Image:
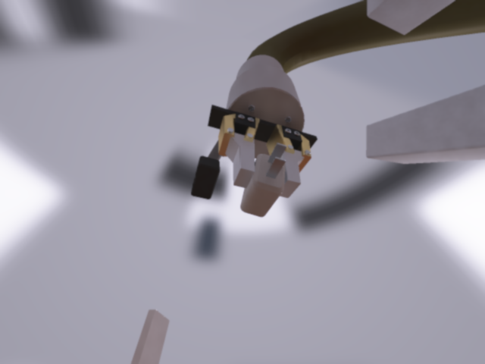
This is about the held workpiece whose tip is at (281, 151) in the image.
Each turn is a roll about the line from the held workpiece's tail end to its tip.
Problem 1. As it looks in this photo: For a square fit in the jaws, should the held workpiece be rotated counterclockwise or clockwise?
Counterclockwise
